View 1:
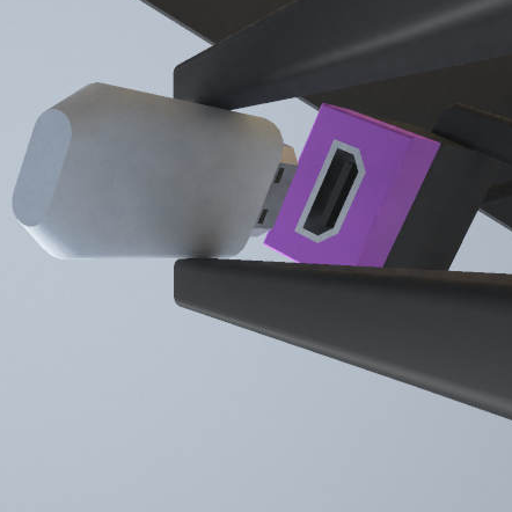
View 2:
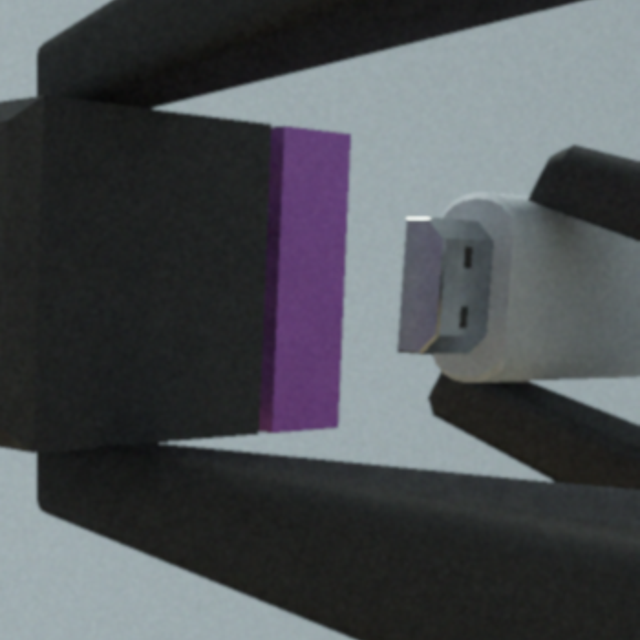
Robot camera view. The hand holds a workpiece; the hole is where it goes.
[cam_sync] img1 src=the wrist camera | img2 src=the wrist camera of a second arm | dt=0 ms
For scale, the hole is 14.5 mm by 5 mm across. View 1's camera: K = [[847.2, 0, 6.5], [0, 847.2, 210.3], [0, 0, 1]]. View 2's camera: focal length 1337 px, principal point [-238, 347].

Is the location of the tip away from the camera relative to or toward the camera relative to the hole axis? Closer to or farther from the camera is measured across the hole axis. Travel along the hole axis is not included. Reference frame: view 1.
toward
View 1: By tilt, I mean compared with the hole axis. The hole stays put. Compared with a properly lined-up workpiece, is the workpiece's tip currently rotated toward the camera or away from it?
The tip is rotated 1.9° away from the camera.
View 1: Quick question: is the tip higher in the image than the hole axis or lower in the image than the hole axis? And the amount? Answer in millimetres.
lower, 1 mm
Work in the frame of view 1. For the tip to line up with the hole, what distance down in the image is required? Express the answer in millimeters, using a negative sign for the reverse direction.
-1
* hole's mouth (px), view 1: [332, 194]
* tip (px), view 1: [273, 191]
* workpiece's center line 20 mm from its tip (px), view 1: [194, 183]
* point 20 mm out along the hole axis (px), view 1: [266, 187]
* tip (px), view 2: [420, 285]
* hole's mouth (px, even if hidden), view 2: [266, 280]
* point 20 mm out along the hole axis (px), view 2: [387, 283]
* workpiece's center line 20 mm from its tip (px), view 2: [527, 289]
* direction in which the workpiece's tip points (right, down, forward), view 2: [-0.85, 0.00, -0.53]
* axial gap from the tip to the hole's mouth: 22 mm
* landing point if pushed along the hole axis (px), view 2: [288, 283]
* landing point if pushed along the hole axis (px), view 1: [346, 199]
